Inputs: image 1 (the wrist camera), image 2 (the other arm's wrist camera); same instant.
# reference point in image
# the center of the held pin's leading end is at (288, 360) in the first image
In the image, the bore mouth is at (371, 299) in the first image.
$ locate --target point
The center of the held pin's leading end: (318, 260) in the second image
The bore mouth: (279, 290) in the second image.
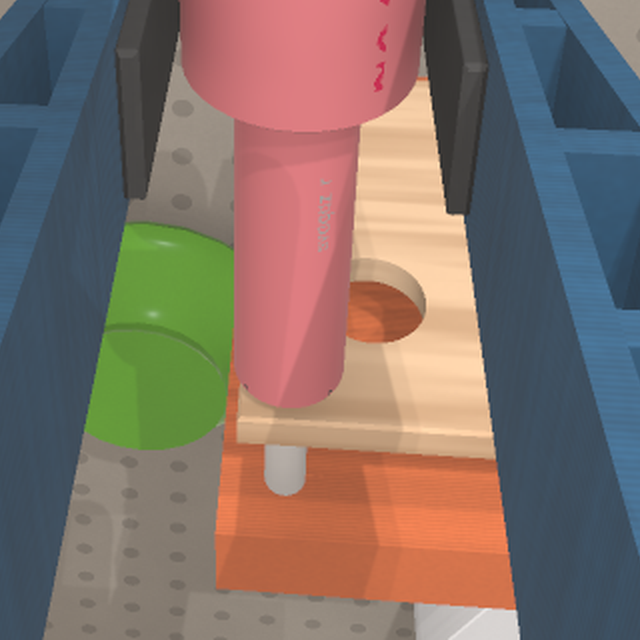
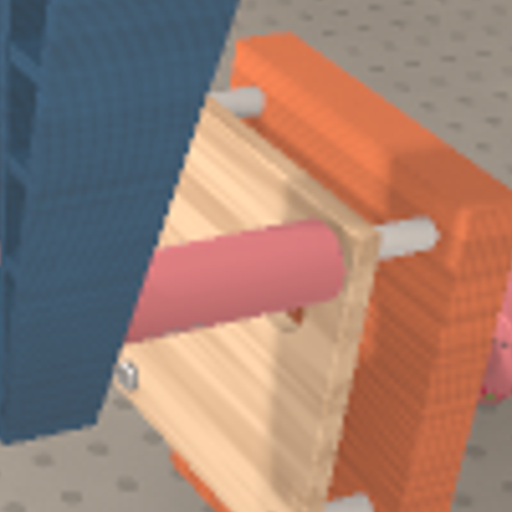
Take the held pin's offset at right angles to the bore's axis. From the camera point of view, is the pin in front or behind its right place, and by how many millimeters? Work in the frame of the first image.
In front, 12.3 mm
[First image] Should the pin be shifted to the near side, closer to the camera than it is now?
No
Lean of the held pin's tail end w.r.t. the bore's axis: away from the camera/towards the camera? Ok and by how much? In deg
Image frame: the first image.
away, 0.2 degrees
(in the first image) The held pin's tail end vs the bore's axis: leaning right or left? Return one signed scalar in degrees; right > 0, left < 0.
0.1
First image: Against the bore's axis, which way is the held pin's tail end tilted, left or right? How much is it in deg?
right, 0.1 degrees
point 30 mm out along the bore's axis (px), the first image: (386, 106)
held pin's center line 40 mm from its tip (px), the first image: (298, 76)
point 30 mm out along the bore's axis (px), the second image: (111, 325)
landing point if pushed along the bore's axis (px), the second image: (330, 257)
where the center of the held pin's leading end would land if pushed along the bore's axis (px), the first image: (288, 373)
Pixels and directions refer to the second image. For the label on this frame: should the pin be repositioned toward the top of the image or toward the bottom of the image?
Bottom
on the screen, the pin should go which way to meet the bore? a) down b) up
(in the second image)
a
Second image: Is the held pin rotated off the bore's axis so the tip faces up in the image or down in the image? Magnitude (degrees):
up, 0.1 degrees
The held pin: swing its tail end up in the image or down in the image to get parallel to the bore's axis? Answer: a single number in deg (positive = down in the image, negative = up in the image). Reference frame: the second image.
-0.1
